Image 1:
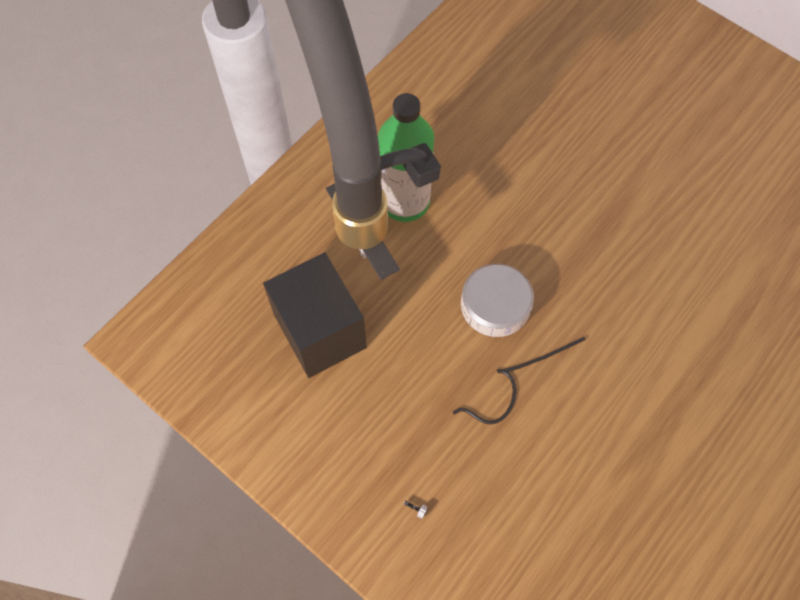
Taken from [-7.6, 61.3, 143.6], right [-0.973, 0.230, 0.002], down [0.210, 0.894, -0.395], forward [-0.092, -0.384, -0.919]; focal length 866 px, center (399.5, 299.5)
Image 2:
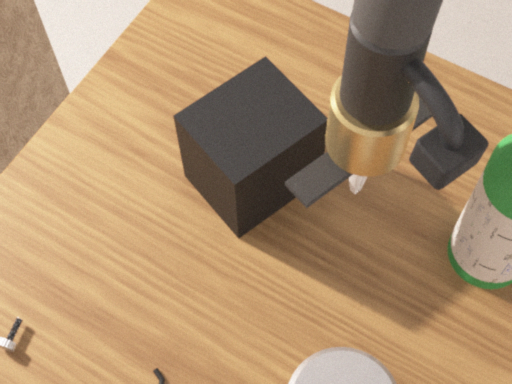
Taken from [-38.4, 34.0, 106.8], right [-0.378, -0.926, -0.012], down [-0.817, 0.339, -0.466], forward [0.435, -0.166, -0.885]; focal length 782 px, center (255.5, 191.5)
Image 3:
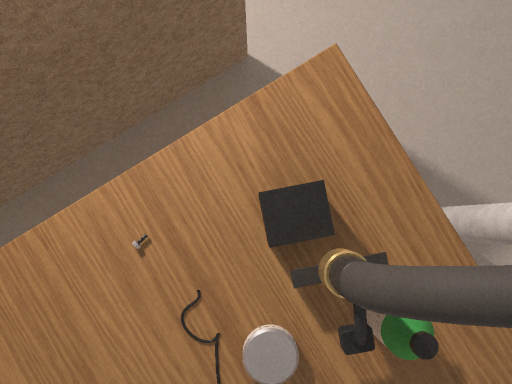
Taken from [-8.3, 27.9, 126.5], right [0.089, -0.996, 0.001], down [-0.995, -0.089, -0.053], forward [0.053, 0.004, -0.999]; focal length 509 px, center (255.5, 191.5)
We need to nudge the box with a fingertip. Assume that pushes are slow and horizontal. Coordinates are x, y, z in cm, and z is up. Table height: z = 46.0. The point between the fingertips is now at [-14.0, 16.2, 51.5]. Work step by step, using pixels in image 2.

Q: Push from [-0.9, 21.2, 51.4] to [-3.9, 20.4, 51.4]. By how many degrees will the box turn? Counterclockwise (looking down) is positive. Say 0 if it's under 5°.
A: Center of mass: [251, 149]
Path: [236, 86] to [258, 109]
Looking along the push, its line passes 2.7 cm left of the center of mass.
Pushing on the left turns it clockwise.
Answer: -11
